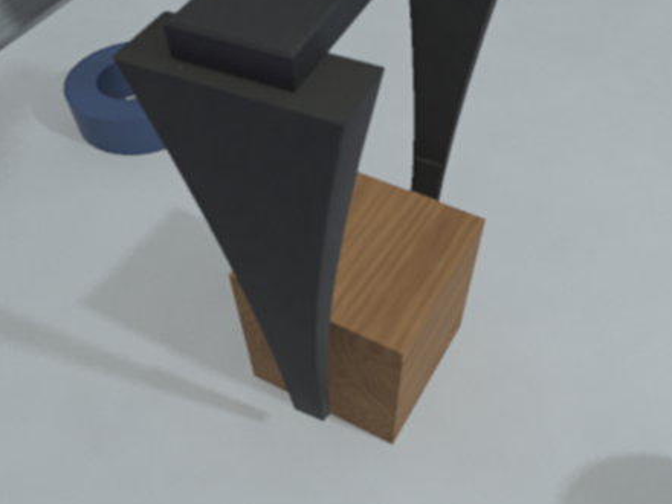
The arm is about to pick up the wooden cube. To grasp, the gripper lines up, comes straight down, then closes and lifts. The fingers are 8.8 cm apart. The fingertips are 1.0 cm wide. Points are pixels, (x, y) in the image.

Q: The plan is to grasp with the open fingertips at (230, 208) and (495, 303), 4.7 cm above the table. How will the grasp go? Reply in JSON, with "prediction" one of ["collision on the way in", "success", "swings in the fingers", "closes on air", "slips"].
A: {"prediction": "success"}
